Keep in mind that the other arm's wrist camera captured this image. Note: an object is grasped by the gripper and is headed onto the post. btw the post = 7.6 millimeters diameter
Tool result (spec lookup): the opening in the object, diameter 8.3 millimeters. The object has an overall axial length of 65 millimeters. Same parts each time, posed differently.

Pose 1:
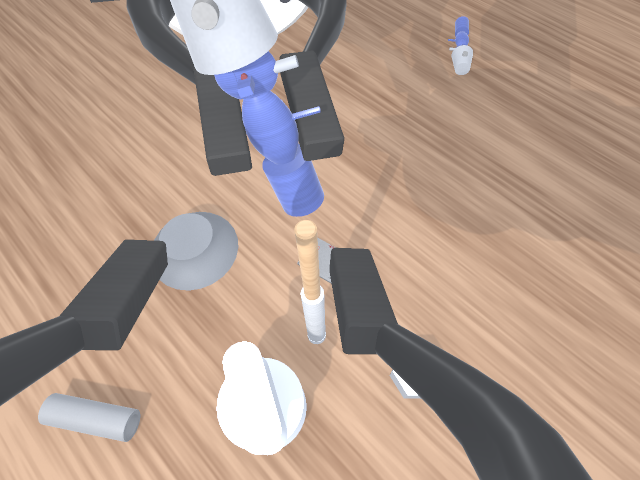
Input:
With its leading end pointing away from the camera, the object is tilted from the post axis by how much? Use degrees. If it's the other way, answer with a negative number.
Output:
-13
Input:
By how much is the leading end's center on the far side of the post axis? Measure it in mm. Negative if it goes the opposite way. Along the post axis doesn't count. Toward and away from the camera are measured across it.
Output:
-3
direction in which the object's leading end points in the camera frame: [0.28, 0.61, 0.74]
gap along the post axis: 21 mm

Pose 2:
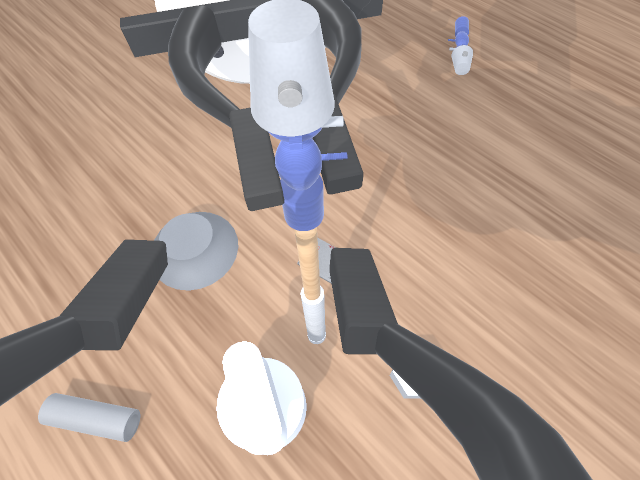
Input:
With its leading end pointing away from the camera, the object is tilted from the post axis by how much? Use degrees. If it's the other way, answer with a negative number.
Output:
0
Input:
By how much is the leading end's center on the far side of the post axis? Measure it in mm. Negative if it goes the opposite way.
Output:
0
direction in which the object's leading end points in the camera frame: [0.02, 0.47, 0.88]
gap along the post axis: 9 mm

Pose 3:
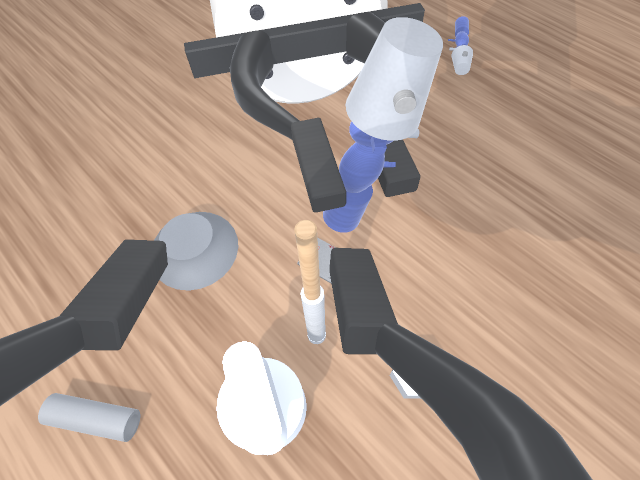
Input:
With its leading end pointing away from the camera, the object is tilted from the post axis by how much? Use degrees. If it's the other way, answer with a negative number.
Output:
-2
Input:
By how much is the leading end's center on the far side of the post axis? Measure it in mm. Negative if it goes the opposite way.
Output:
3
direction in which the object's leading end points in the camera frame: [-0.18, 0.50, 0.85]
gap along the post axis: 3 mm

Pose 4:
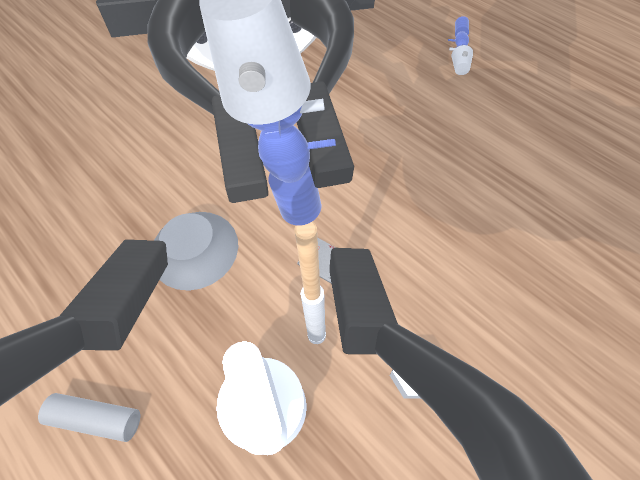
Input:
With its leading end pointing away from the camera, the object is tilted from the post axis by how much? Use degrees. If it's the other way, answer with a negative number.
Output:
0
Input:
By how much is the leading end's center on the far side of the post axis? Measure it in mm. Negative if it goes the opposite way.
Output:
-2
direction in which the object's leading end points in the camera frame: [0.11, 0.45, 0.88]
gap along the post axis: 15 mm

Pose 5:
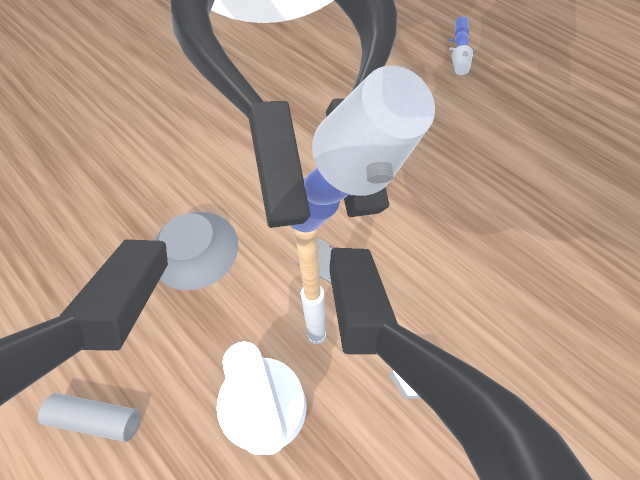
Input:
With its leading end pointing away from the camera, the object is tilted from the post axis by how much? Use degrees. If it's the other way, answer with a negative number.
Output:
18
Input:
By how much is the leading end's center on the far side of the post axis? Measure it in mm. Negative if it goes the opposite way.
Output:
-2
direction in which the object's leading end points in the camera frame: [-0.26, 0.20, 0.94]
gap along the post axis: 13 mm

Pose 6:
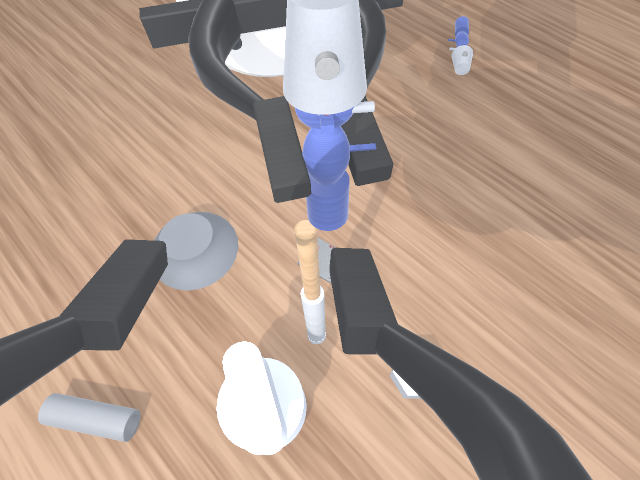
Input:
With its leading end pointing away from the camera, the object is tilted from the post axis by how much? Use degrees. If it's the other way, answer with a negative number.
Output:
-6
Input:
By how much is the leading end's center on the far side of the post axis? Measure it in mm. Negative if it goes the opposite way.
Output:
-2
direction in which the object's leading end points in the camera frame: [0.03, 0.56, 0.83]
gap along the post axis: 11 mm

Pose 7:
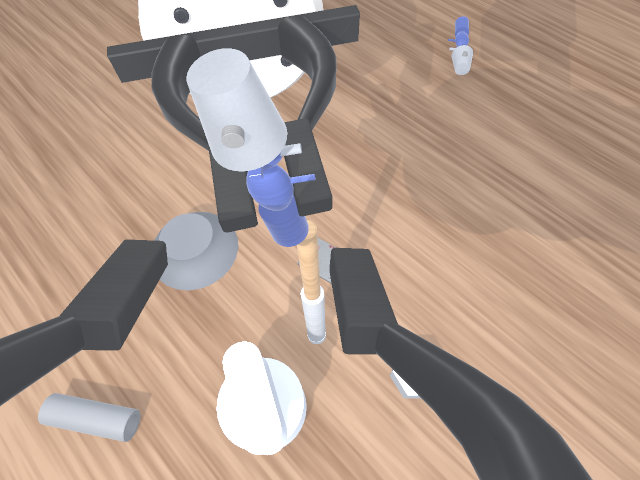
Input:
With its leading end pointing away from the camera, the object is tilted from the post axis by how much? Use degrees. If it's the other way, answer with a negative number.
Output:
0
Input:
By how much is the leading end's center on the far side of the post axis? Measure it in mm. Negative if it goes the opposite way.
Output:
-1
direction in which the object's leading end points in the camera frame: [0.15, 0.44, 0.88]
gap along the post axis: 2 mm

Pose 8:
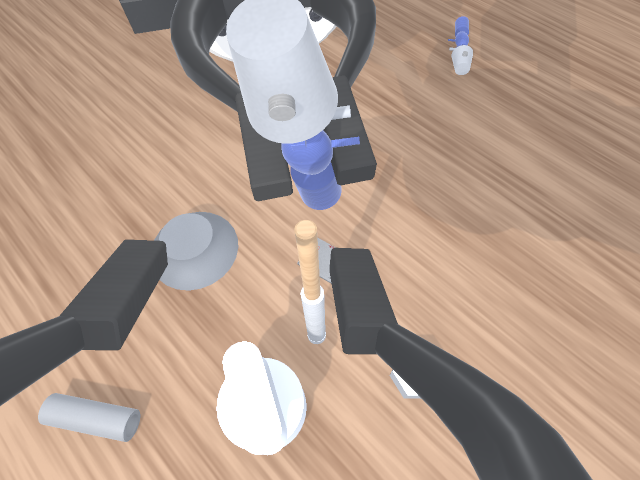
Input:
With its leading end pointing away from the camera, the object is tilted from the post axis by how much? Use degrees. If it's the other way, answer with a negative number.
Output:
12
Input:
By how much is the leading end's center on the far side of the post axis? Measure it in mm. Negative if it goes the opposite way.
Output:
3
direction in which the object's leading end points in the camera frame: [0.13, 0.27, 0.95]
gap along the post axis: 17 mm
